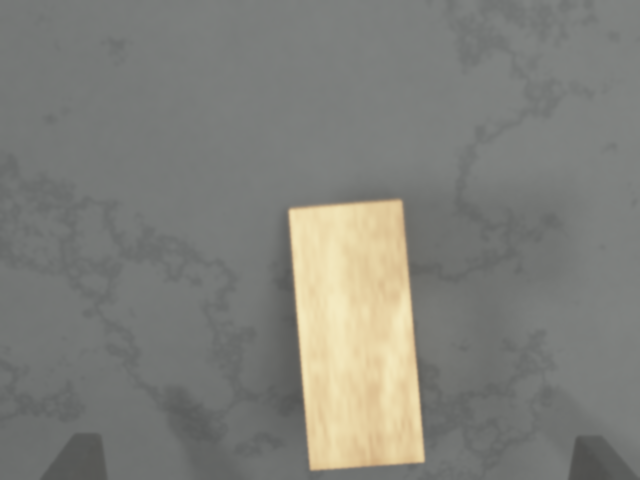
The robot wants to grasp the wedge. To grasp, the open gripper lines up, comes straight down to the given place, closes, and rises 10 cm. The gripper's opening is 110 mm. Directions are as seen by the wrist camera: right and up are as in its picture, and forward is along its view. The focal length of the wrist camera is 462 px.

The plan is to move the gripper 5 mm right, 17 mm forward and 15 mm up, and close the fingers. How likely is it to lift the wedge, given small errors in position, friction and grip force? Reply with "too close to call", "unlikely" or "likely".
too close to call

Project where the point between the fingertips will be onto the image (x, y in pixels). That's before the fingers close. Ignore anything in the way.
[355, 376]

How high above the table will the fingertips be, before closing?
18 mm

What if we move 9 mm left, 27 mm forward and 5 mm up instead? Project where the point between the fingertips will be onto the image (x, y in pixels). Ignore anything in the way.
[305, 398]

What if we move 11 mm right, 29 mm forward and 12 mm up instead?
[371, 373]

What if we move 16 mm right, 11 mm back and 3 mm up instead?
[414, 471]

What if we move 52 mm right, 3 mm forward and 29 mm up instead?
[552, 336]
